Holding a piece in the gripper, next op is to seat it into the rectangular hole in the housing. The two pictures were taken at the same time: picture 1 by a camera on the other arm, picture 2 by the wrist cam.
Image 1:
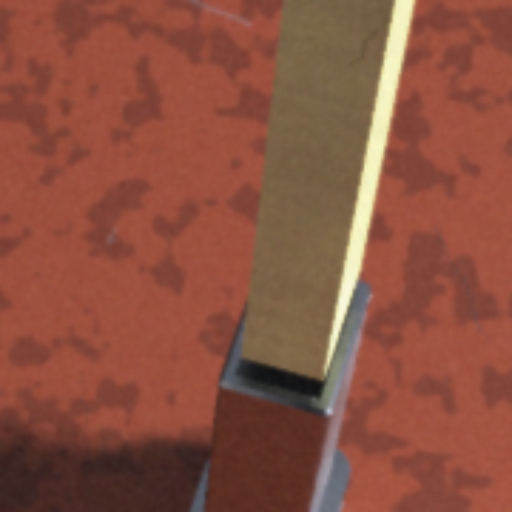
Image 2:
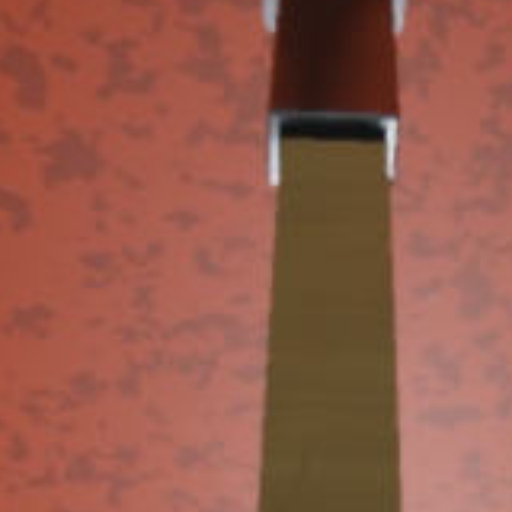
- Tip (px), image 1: (300, 314)
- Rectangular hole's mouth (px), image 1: (296, 331)
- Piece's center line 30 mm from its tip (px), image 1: (337, 85)
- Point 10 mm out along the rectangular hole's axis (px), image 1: (308, 265)
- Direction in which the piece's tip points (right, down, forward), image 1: [0.00, 0.41, 0.91]
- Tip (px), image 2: (333, 167)
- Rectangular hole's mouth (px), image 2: (331, 152)
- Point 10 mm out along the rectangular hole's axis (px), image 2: (330, 214)
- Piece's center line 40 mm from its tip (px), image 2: (329, 477)
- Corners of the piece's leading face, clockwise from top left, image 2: (280, 138), (388, 142), (383, 196), (280, 192)
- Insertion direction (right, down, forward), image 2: [0.00, -0.76, 0.64]
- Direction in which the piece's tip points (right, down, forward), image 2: [0.00, -0.76, 0.65]
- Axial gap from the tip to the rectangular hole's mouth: 2.5 mm
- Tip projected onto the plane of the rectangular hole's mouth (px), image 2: (333, 153)
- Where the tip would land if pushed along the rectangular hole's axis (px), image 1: (297, 330)
